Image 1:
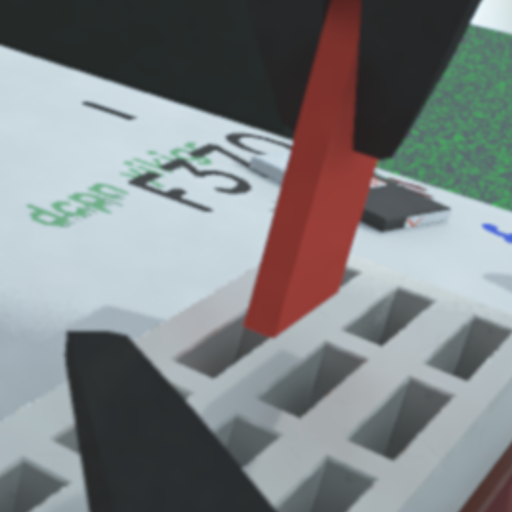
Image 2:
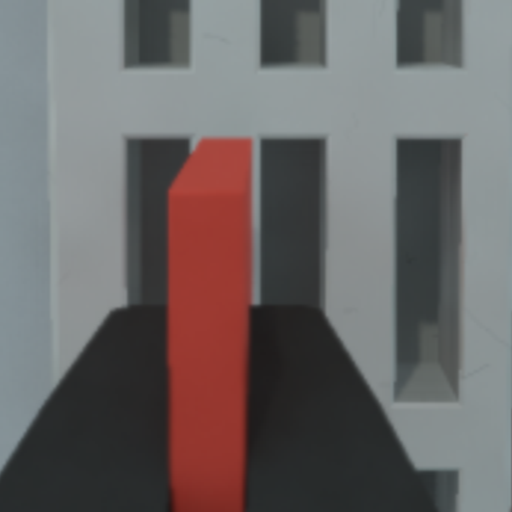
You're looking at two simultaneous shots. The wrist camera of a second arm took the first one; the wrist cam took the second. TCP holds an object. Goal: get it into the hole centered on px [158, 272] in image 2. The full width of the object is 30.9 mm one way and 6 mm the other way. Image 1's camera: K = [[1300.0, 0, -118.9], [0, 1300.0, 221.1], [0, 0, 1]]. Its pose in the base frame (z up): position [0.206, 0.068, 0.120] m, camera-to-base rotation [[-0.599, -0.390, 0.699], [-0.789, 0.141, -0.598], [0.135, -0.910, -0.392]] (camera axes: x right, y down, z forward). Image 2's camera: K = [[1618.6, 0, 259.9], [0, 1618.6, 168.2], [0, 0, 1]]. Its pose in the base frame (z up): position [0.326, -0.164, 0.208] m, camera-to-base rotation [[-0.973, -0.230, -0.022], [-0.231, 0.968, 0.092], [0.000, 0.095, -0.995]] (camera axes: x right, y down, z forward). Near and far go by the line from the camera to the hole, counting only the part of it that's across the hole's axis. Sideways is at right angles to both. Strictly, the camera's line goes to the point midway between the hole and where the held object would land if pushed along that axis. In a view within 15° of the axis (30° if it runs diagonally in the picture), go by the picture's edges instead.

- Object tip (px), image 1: (292, 309)
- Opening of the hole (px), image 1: (231, 341)
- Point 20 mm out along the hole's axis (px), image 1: (257, 247)
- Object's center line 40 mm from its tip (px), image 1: (350, 105)
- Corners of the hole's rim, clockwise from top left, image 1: (173, 359), (248, 309), (285, 325), (213, 377)
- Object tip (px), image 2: (227, 269)
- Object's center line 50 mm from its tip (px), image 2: (211, 356)
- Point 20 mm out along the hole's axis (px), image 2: (147, 301)
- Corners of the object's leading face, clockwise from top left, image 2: (201, 137), (253, 137), (253, 398), (202, 398)
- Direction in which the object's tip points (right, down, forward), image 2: [0.01, -0.09, 1.00]
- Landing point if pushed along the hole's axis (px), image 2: (229, 256)
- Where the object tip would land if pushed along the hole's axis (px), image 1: (278, 356)
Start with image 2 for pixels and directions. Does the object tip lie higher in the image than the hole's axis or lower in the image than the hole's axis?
Higher
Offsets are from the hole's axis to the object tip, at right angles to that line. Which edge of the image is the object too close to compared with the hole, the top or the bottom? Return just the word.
top
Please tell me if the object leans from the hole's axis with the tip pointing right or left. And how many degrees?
0°
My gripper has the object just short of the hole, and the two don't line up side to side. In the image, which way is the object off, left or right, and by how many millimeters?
Right, 8.7 mm
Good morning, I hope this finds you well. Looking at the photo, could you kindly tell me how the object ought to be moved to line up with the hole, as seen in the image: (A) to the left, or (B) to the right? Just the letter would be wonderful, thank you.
A
